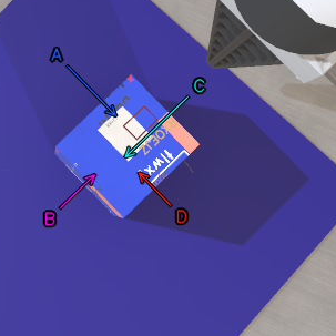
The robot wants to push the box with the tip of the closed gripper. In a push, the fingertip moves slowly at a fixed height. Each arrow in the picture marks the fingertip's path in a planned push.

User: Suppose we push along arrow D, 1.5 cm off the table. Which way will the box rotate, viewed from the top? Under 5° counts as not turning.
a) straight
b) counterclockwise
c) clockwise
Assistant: a
